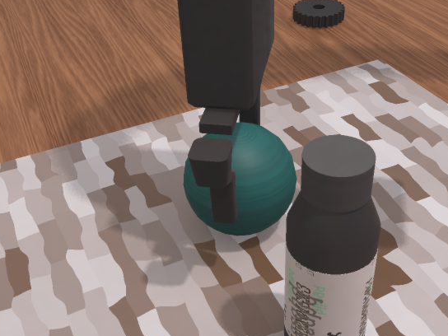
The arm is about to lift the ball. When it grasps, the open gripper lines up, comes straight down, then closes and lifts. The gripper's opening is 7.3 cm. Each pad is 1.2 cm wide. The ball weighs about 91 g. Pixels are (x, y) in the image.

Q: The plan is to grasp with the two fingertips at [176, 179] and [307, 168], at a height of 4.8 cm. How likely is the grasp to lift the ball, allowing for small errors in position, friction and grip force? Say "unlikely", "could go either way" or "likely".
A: could go either way
